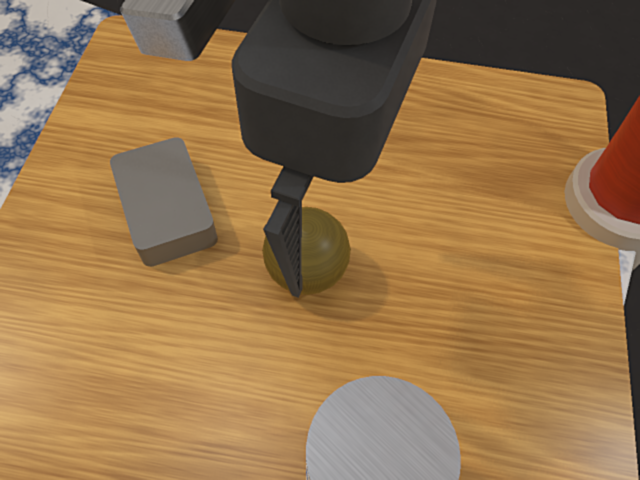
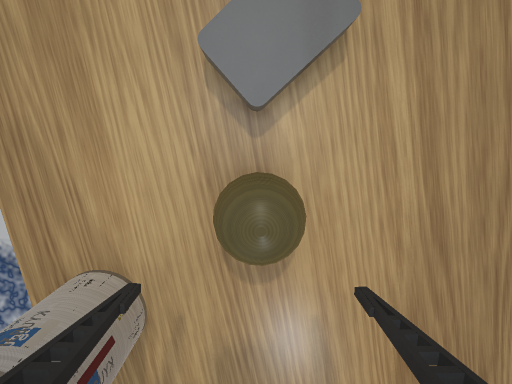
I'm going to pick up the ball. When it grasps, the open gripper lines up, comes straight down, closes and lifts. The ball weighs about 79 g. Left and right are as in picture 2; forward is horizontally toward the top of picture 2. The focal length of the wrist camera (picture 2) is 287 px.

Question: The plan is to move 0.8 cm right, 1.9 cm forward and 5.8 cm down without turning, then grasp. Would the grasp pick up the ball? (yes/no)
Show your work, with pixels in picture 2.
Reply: Open fingertips: (184, 217) and (336, 220)
Their height above the table: 3.8 cm
Way in: clear.
The fingers overlap it by 2.5 cm from their tips.
Width at the pads: 6.0 cm
Once gripped, the pads press on it about 10° from head-on.
Weight: about 79 g
Center of mass: (259, 218), 0.1 cm horizontally from the middle of where it's gripped
The pads can hold that.
Answer: yes

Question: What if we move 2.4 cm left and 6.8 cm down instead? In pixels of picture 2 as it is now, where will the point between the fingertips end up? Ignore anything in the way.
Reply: (215, 241)

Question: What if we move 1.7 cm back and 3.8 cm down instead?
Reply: (249, 284)

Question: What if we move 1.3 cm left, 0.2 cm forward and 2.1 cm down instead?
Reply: (225, 265)

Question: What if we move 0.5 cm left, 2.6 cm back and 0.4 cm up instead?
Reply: (237, 344)

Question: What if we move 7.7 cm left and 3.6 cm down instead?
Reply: (119, 260)

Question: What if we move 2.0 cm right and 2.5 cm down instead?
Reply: (284, 266)

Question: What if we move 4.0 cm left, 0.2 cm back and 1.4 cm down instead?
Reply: (172, 280)

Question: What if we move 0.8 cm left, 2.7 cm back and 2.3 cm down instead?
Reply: (234, 313)
